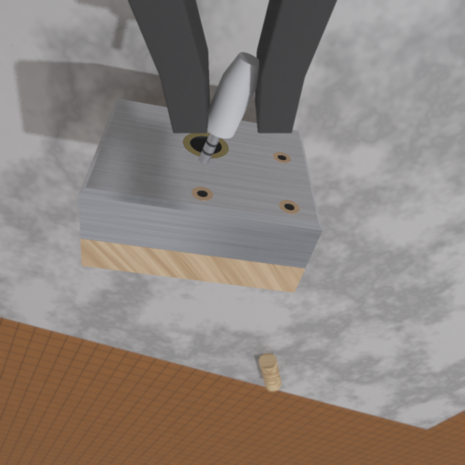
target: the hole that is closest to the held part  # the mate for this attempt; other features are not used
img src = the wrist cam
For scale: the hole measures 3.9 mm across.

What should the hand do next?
Tilt the held part's back end 12° left, pivoting on its tip. Shift the held part 1.7 mm right and 1.4 mm to the near side. Then push it straight in.
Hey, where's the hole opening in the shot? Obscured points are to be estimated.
(202, 193)
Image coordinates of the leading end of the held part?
(202, 162)
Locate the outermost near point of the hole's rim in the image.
(201, 197)
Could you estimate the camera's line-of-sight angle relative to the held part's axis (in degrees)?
55
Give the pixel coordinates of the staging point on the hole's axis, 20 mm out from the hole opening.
(211, 143)
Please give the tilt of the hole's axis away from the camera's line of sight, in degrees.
52
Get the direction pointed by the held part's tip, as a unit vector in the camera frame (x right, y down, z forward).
[-0.38, 0.64, 0.66]
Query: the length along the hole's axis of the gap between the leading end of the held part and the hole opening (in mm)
11.7
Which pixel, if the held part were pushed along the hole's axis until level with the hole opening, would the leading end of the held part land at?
(197, 190)
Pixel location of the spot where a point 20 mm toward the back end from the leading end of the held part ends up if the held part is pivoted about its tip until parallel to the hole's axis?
(213, 106)
